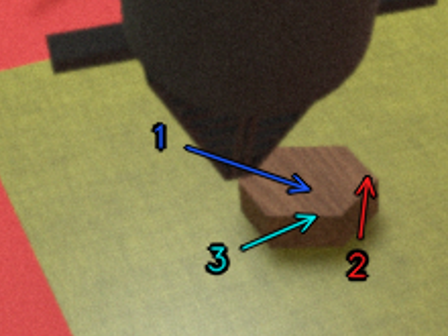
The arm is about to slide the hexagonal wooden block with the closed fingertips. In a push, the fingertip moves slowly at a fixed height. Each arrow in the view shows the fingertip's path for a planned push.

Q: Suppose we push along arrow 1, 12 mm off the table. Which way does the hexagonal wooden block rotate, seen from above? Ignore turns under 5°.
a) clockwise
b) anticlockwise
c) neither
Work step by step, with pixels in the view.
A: The push goes from (186, 147) to (307, 189).
In the view, it goes mostly right.
The center of mass is at (308, 195). Projected to the push's height, it's at (308, 189).
The push's line passes through the center of mass.
Pushing right, through the center of mass, slides it with almost no turn.
Answer: c
